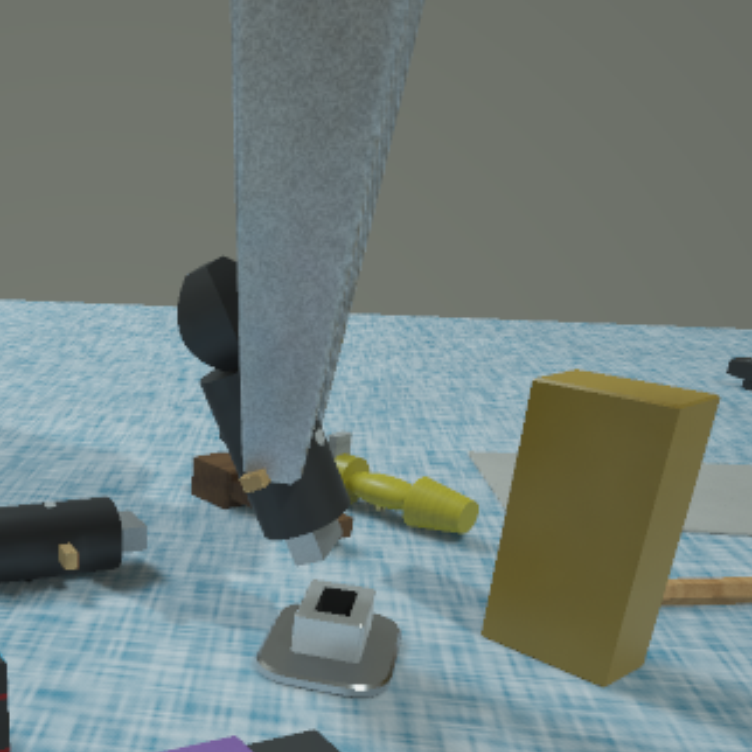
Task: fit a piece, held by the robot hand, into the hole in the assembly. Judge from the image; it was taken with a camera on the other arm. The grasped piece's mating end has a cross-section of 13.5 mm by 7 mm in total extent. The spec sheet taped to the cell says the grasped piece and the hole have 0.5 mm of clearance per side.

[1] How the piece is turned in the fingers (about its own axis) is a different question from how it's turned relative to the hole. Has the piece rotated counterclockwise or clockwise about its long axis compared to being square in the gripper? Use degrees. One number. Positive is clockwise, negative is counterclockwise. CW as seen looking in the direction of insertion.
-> +12
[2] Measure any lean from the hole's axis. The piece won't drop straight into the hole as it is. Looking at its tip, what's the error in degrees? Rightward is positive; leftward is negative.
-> +26°
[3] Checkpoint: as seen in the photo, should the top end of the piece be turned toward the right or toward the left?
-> right
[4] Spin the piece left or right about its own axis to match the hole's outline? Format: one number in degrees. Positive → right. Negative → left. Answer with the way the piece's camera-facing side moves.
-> +10
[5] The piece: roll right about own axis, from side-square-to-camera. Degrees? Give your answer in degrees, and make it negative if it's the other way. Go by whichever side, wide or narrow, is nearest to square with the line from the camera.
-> -28
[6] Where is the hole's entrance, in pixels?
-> (336, 601)
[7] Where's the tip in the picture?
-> (319, 550)
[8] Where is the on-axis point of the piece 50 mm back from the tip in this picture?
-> (236, 345)
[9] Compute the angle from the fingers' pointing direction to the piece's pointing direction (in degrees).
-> 27°
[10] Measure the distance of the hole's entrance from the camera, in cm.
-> 22.9 cm
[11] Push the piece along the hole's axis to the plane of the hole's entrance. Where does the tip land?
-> (314, 597)
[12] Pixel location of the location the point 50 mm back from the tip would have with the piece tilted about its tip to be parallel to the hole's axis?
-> (346, 325)
